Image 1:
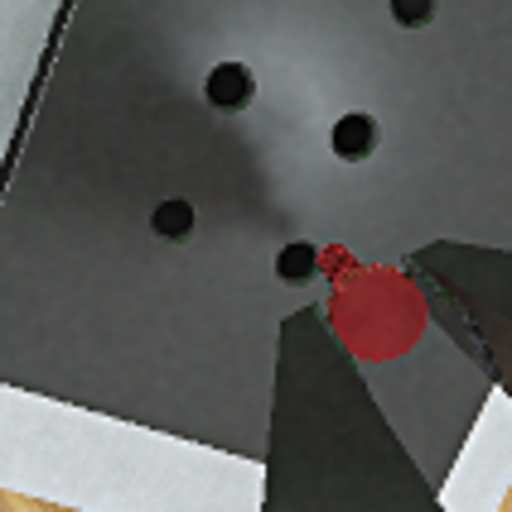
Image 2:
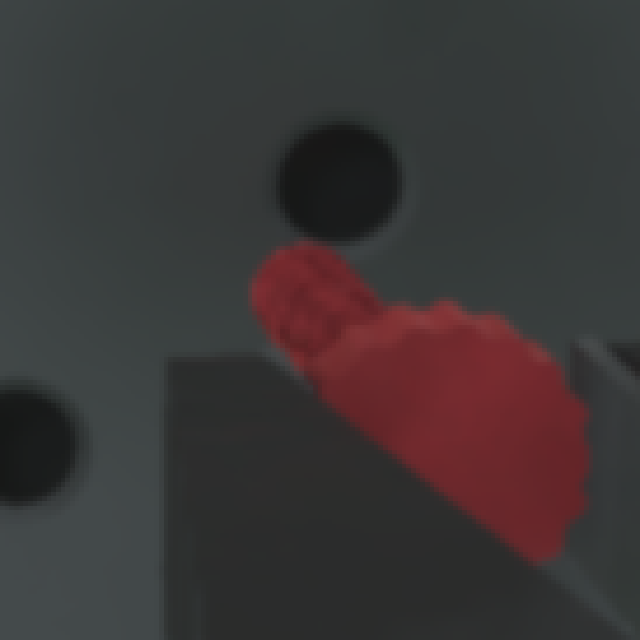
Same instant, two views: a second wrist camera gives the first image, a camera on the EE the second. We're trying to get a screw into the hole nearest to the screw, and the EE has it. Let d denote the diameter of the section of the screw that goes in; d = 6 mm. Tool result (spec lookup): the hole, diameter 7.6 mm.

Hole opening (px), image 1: (298, 263)
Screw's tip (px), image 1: (334, 259)
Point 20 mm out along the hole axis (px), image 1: (333, 293)
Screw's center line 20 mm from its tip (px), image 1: (358, 290)
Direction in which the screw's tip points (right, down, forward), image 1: [0.00, -0.30, 0.95]
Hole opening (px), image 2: (341, 186)
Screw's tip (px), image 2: (302, 292)
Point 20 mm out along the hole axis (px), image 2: (373, 236)
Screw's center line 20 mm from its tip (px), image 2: (377, 387)
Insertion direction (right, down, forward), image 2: [0.12, -0.22, 0.97]
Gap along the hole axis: 1.58 cm
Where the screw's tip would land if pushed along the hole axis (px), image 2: (282, 249)
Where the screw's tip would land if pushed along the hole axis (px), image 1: (306, 237)

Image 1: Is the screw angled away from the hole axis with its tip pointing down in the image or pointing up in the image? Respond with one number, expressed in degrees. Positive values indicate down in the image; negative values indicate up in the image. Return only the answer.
1

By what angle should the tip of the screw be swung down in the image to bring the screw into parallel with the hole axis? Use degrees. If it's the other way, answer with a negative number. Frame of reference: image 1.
-1

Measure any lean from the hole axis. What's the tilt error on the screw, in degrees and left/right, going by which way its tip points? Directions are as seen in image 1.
8° right

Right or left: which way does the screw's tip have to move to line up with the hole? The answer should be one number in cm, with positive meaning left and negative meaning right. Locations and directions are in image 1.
0.12

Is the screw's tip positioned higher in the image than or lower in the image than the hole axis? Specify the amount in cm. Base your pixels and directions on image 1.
0.51 cm higher

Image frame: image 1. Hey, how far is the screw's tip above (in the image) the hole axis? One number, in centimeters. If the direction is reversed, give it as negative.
0.51

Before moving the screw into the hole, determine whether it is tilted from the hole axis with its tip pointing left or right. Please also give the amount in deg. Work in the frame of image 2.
7° left
